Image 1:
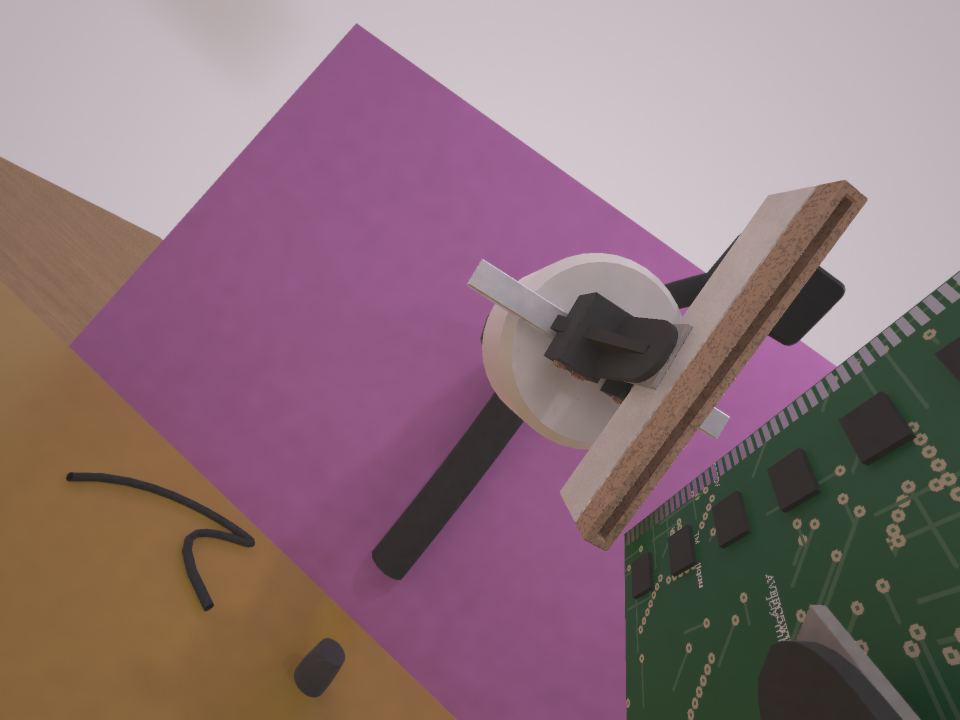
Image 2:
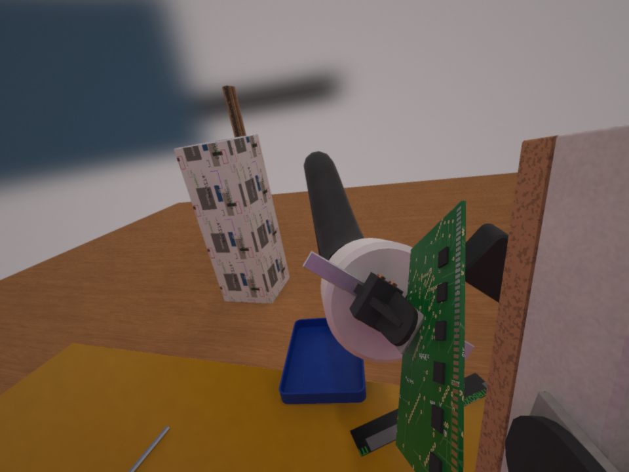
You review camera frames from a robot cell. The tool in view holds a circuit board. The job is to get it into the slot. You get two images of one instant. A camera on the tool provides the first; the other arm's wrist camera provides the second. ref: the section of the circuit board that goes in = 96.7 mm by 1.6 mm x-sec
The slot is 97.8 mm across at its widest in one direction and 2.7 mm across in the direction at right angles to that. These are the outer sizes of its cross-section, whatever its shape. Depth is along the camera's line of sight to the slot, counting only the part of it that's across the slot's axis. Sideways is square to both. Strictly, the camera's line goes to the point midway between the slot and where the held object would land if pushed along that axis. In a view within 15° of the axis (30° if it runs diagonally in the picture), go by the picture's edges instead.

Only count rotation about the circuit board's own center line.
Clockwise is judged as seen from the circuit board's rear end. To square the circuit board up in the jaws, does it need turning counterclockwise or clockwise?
counterclockwise
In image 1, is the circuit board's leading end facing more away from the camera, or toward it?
away
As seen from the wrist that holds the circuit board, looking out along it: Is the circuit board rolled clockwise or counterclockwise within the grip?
clockwise
